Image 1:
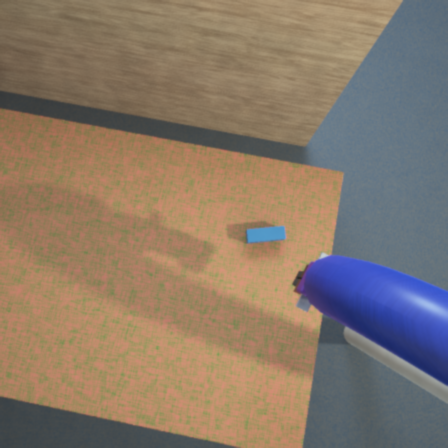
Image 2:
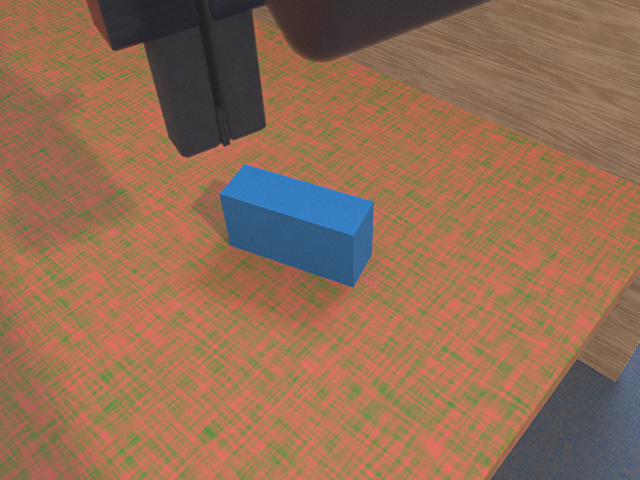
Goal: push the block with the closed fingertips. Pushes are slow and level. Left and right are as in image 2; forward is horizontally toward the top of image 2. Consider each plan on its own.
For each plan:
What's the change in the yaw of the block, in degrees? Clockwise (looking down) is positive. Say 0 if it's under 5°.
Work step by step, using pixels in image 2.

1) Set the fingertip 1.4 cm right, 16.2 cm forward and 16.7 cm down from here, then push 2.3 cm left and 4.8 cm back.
Center of mass: [298, 224]
Path: [302, 184] to [265, 234]
Looking along the push, its line passes 2.4 cm right of the center of mass.
Pushing on the right turns it counterclockwise.
Answer: -40

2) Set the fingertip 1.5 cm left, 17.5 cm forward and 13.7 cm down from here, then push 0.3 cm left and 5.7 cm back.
Center of mass: [298, 224]
Path: [256, 139] to [245, 196]
Looking along the push, its line passes 3.3 cm right of the center of mass.
Pushing on the right turns it counterclockwise.
Answer: -23
